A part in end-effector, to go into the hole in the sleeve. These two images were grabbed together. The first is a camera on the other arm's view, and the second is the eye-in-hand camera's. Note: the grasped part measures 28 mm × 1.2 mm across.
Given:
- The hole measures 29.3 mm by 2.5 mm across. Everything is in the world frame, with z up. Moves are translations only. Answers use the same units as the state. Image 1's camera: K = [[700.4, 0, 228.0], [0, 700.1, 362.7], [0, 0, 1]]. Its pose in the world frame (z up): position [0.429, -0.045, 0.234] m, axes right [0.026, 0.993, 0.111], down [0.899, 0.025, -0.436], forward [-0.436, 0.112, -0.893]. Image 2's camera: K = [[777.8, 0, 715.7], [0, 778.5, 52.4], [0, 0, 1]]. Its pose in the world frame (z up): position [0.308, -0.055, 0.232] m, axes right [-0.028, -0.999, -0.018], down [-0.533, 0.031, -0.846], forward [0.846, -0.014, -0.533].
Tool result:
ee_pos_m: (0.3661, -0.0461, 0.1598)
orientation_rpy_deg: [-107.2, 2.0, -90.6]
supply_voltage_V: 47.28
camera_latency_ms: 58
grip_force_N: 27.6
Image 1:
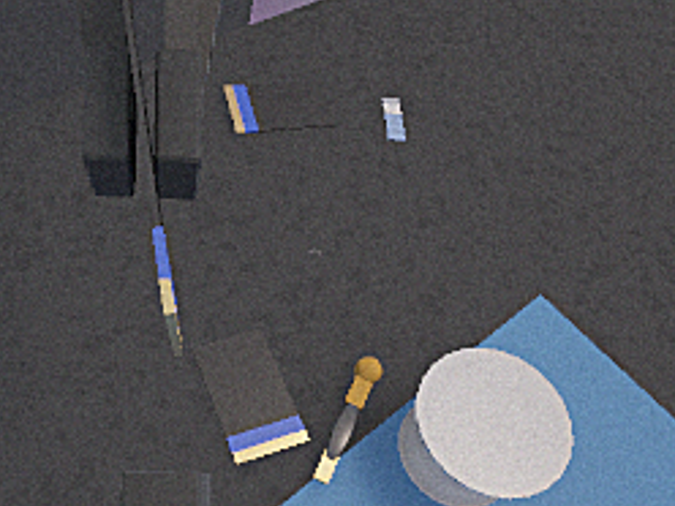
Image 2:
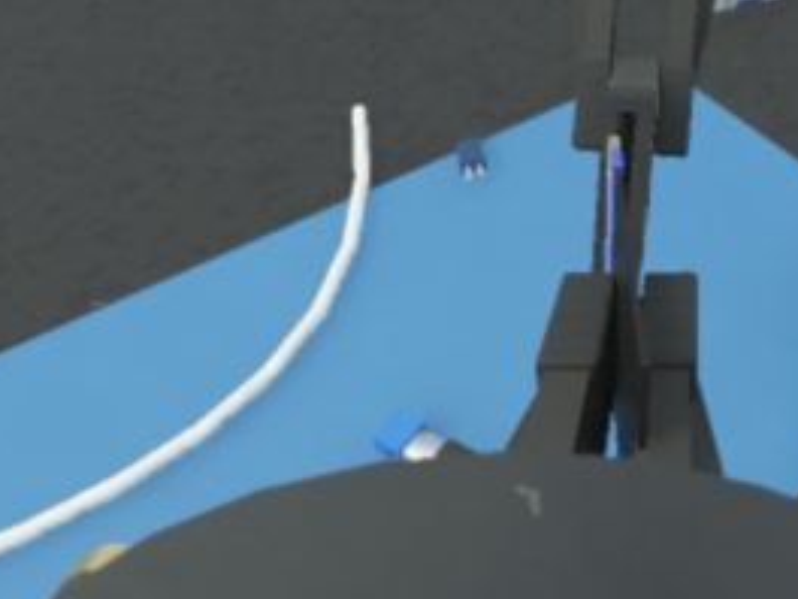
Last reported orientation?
[-107.2, 2.0, -90.6]
